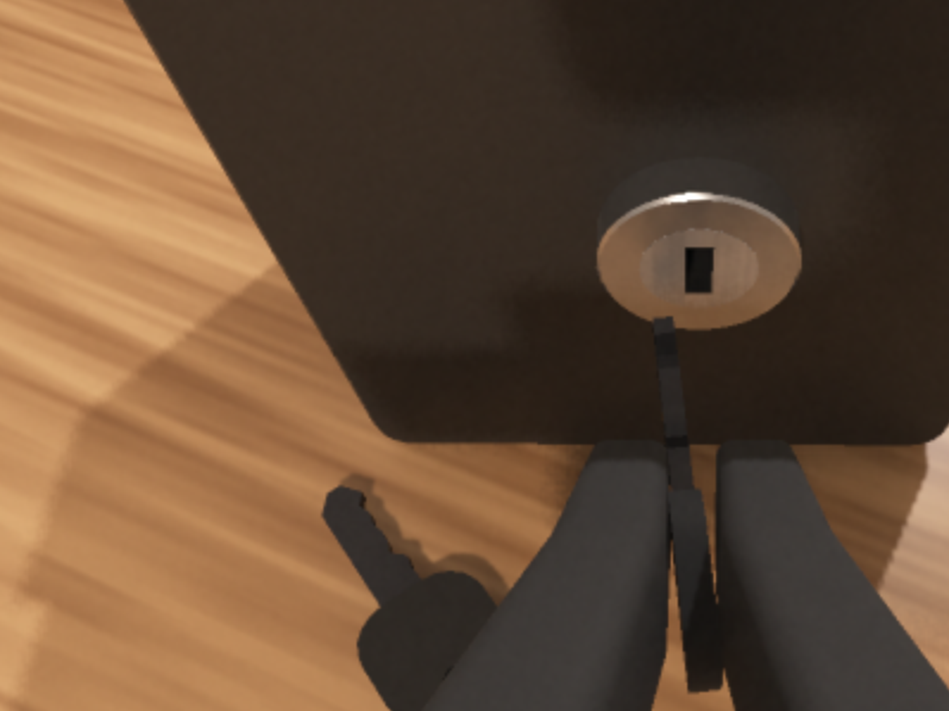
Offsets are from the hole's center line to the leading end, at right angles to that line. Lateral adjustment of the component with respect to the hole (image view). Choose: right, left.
Right

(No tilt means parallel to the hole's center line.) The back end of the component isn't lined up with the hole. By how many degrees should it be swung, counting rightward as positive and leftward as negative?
-6°

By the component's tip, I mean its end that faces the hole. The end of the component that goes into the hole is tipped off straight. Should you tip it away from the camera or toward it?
away

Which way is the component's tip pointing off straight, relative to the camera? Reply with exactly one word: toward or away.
toward

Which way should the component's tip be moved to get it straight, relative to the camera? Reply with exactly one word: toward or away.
away

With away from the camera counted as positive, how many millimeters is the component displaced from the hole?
5 mm

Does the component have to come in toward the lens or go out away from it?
in
